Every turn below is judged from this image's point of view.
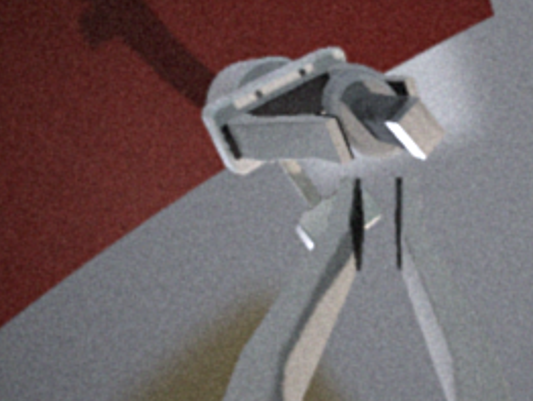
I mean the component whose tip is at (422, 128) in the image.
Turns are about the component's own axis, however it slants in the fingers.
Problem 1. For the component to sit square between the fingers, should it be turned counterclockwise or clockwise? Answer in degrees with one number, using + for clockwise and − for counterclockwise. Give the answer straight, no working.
+21
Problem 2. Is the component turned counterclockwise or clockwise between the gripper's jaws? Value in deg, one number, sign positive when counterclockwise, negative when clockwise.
+21
